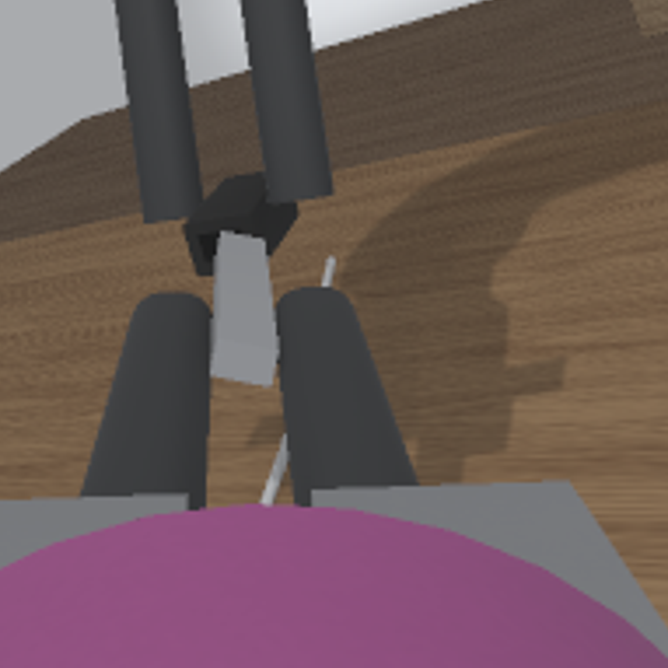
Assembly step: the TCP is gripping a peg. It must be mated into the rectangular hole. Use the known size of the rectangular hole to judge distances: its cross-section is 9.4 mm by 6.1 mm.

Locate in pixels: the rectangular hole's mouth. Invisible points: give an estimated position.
[223, 246]

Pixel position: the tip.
[240, 248]

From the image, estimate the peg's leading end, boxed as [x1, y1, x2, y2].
[215, 230, 264, 265]

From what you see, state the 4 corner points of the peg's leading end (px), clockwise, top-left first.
[221, 230], [264, 239], [259, 265], [215, 257]

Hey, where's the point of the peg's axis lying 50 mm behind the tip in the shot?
[242, 325]

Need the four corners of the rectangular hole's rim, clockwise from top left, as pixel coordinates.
[197, 235], [241, 228], [249, 257], [205, 263]

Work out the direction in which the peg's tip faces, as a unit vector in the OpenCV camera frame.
[0.00, -0.14, 0.99]

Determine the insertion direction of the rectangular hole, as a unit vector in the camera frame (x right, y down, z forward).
[0.31, -0.32, 0.90]

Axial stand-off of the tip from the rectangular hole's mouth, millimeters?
3.5 mm

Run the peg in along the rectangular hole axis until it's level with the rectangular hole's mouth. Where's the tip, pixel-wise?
[245, 241]

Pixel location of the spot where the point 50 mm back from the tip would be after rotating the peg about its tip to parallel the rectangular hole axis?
[143, 378]

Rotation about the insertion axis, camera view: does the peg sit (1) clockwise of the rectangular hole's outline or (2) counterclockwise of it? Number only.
1

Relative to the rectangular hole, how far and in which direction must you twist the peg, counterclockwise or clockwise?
Twist it 26° counterclockwise.

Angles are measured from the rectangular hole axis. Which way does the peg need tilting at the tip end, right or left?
Right

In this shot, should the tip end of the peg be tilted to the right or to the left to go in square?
It should be tilted to the right.

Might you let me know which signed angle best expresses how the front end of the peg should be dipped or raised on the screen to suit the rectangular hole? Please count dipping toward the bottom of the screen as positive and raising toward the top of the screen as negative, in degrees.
-11°

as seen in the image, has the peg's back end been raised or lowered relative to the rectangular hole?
it's been raised.

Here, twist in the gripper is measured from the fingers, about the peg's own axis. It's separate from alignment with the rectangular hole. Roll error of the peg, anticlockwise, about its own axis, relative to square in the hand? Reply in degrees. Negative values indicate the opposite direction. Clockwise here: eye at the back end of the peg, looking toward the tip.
-13
